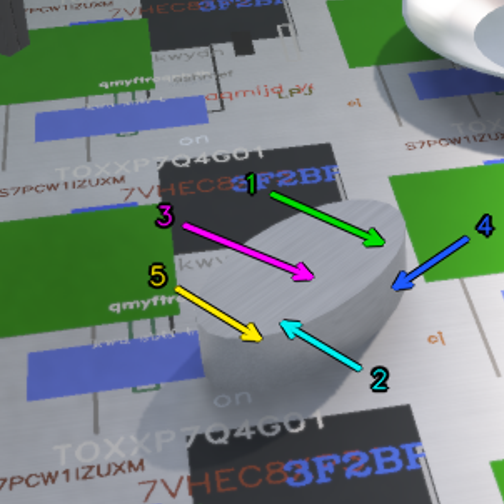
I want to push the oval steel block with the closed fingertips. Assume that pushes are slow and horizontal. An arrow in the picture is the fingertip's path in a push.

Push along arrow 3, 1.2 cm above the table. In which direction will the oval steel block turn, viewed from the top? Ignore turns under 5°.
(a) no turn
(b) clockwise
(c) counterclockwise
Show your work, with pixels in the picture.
The push goes from [185, 225] to [309, 276].
In the picture, it goes mostly right.
The center of mass is at [306, 291].
The push's line passes above the center of mass.
Pushing right, above the center of mass, turns it clockwise.
Answer: b
